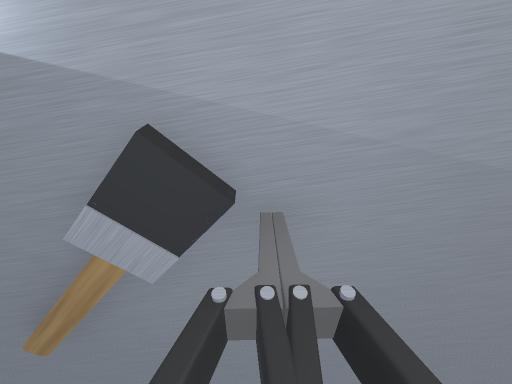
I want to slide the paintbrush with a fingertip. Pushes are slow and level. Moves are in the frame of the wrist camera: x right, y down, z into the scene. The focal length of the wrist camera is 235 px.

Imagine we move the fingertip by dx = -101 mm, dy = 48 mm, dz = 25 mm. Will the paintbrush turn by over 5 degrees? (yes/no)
no

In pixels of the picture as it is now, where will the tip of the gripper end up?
(104, 299)

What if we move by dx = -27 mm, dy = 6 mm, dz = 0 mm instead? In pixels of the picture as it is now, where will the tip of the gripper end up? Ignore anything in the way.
(217, 238)
